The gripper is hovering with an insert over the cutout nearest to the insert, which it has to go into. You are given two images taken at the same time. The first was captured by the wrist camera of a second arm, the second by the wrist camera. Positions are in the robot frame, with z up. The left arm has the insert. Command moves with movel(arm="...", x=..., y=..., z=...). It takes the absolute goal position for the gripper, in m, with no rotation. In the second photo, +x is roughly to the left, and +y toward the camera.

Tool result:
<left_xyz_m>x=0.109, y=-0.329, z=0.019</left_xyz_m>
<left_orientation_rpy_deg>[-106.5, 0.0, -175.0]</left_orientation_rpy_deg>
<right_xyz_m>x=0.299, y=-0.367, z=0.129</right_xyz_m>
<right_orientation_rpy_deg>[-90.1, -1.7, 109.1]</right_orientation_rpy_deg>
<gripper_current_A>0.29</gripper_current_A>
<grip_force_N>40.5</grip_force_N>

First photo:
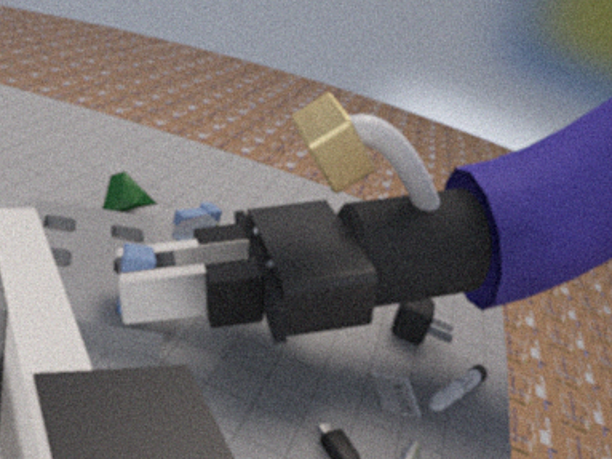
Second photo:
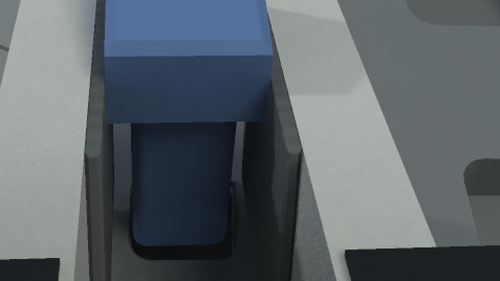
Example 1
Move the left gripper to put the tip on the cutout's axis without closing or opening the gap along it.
movel(arm="left", x=0.108, y=-0.328, z=0.019)
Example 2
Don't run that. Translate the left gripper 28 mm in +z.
movel(arm="left", x=0.109, y=-0.329, z=0.047)
